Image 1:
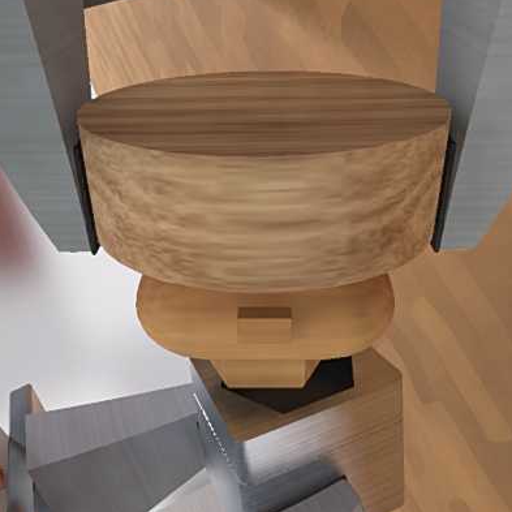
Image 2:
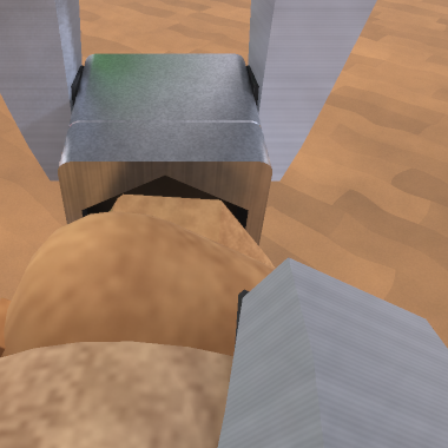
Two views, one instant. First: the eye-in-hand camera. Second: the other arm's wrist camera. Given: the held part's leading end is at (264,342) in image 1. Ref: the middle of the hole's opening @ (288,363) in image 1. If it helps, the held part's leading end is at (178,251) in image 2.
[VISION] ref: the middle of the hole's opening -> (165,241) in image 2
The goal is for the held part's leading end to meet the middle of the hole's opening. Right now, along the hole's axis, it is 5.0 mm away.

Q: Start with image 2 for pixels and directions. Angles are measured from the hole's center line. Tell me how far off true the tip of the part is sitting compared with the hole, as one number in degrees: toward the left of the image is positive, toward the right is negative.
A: -10°

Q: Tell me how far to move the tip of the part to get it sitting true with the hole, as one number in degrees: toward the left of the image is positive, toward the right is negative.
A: 10°
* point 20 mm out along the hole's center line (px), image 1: (280,273)
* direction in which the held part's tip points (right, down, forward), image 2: [0.18, -0.62, 0.77]

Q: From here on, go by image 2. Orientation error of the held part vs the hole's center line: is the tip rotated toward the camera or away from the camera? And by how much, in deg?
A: 0°
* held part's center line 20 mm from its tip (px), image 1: (263,259)
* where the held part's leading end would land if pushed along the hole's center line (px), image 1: (267,364)
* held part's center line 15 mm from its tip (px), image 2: (159,348)
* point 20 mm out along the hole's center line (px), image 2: (165,365)

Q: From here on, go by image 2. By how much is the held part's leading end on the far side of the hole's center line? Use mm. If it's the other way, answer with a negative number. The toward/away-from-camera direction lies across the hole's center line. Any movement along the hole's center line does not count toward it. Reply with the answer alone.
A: -3.8
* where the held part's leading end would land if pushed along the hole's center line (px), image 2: (177,225)
